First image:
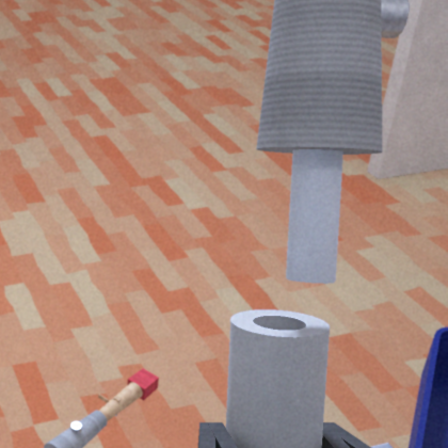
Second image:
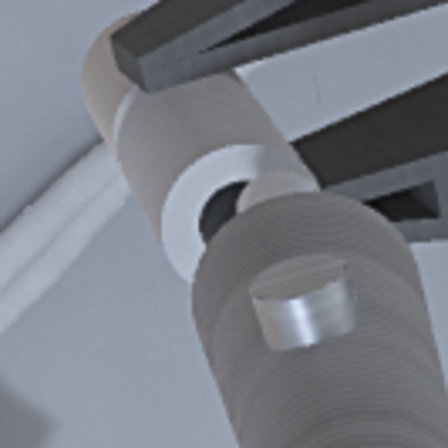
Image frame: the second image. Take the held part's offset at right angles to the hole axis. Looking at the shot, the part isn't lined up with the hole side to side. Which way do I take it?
Left
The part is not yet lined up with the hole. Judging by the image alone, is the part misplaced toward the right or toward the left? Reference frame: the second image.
Toward the right
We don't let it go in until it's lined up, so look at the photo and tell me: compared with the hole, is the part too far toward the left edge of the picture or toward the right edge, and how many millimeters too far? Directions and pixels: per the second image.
Toward the right edge, 0.8 mm
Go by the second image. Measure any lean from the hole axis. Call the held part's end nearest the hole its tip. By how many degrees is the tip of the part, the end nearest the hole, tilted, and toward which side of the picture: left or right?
8° to the right
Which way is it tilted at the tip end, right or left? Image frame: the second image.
right
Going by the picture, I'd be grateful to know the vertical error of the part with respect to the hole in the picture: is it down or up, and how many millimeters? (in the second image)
Up, 2.9 mm
